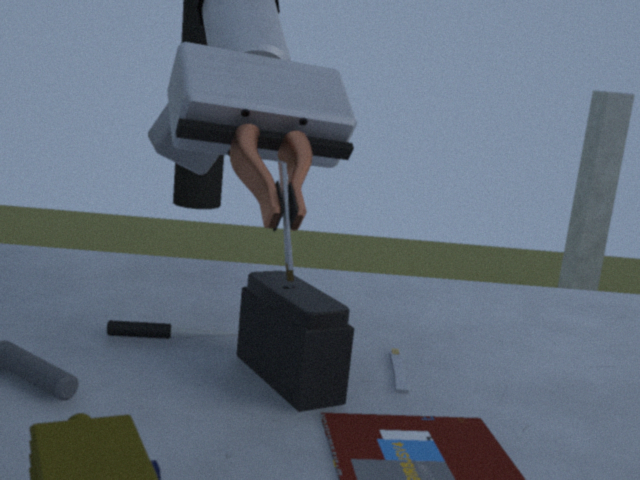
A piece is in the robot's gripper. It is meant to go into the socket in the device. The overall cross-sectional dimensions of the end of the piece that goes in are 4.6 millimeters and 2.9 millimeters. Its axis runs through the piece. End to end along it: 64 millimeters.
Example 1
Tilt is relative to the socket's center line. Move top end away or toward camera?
away

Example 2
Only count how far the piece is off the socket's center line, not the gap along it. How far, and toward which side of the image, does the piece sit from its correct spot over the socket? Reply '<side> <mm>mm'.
right 1.7mm

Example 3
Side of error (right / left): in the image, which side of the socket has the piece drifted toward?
Right

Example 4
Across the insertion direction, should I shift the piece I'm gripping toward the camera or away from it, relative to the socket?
I should shift it away from the camera.

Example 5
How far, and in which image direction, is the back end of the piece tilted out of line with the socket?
9° to the left
